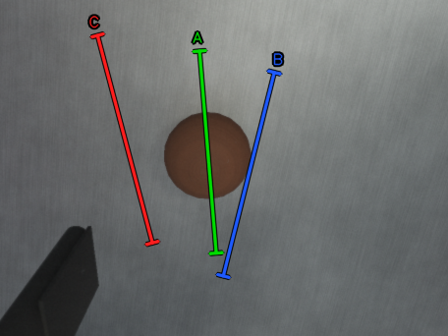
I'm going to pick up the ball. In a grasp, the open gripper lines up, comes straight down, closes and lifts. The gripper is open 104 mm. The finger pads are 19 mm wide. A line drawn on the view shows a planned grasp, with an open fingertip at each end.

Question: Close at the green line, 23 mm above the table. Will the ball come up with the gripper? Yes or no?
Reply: Yes
